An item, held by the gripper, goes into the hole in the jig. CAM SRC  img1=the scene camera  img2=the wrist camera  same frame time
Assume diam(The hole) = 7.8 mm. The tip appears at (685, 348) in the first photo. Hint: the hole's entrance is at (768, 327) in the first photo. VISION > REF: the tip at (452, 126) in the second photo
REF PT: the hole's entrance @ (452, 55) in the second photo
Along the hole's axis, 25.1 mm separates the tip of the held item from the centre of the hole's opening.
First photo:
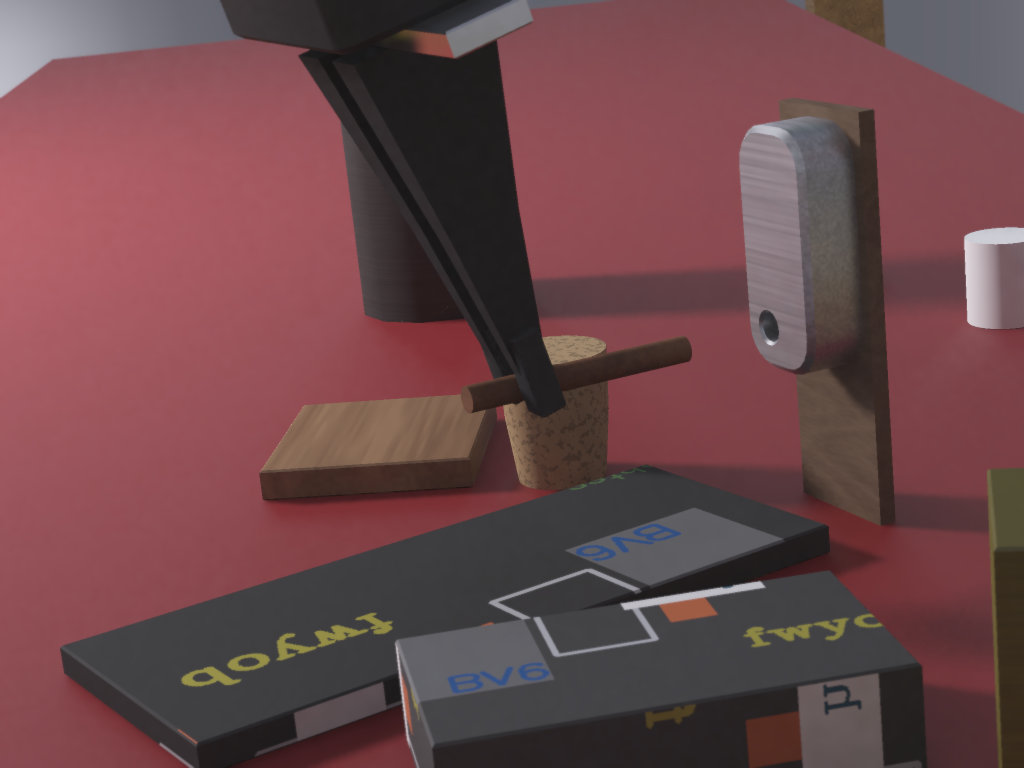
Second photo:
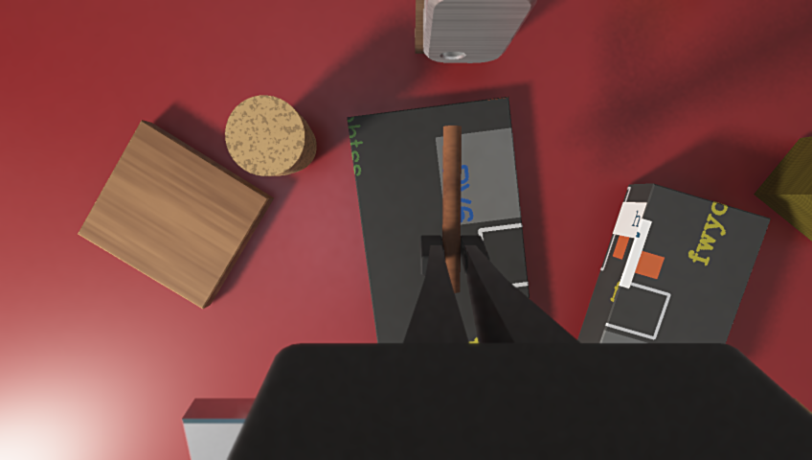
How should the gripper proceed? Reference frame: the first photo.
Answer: It's lined up and straight, so slide it straight in.
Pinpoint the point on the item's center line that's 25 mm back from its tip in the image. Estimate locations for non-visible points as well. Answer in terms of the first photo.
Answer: (598, 369)
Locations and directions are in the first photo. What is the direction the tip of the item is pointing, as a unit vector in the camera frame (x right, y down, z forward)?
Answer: [0.89, -0.21, 0.41]
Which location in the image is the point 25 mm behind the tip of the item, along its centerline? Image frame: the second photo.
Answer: (451, 195)
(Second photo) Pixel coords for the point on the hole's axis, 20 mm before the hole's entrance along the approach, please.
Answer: (452, 112)
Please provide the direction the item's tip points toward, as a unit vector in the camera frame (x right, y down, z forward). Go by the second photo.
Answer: [0.00, -1.00, -0.09]
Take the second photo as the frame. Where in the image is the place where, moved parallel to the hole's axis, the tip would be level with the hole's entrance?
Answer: (453, 55)
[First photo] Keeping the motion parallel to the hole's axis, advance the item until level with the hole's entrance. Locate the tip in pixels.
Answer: (769, 329)
